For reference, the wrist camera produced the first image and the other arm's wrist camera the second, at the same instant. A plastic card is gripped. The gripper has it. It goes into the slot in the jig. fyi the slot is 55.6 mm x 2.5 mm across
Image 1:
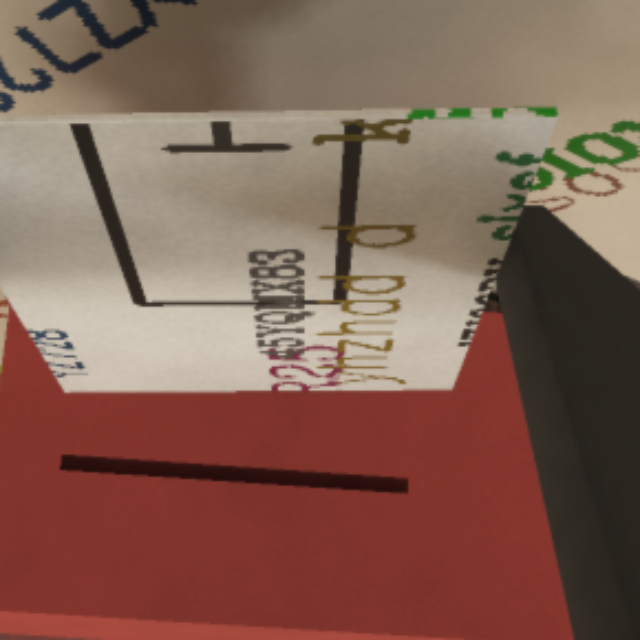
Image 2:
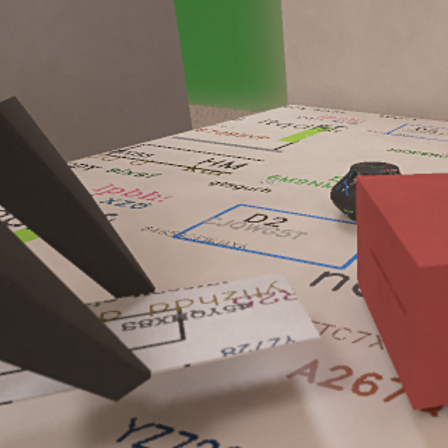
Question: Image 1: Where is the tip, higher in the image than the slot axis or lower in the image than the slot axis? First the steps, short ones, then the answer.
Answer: Tip at (257, 388), slot at (236, 474)
Gap along the axis ≈ 31.2 mm
Pushed straight in, it lands at (236, 435)
Its miss has a component of 38.4 px up in the image
Scale that way ≈ 6.34 px/mm
Offset = 38.4 / 6.34 = 6.1 mm
Answer: Higher
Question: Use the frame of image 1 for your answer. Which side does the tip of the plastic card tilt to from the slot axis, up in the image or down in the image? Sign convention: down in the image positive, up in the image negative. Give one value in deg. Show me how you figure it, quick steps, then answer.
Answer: Tip at (257, 388)
50 mm back along its center line: (243, 265)
If it were straight, that would be at (308, 272)
The difference has a component of 6.4 px up in the image
At about 8.97 px/mm, that's 6.4 / 8.97 = 0.7 mm
Its tail end leans asin(0.7 / 50) = 1° that way, so its tip points down in the image
Answer: 1
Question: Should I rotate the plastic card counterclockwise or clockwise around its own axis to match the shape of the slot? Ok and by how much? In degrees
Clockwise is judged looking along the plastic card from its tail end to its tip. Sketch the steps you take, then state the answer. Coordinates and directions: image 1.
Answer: Across its tip, its midline runs from (75, 389) to (441, 386)
Matched to the slot, that would run from (75, 381) to (442, 395)
So it's rolled about 3° counterclockwise
Answer: Clockwise, 3°
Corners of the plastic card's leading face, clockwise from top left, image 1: (75, 386), (441, 383), (441, 390), (75, 392)
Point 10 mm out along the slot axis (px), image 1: (242, 461)
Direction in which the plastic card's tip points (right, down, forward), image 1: [0.04, 0.45, 0.89]
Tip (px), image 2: (300, 302)
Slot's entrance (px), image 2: (386, 278)
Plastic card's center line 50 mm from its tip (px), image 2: (142, 330)
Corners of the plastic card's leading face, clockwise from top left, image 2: (284, 274), (319, 334), (319, 336), (284, 276)
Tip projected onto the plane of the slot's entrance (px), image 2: (386, 293)
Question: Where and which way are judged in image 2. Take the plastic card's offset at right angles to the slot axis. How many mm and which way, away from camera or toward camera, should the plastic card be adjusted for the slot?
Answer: 2.6 mm toward the camera.
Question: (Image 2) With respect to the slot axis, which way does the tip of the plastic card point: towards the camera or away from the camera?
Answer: Away
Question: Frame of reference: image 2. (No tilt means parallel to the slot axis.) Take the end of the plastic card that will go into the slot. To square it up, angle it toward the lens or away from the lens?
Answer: Toward the lens
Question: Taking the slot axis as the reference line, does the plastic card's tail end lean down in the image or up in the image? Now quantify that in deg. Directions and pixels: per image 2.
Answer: Down, 4°
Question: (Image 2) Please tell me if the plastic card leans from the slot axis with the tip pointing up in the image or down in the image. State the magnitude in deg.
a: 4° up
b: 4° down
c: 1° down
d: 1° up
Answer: a
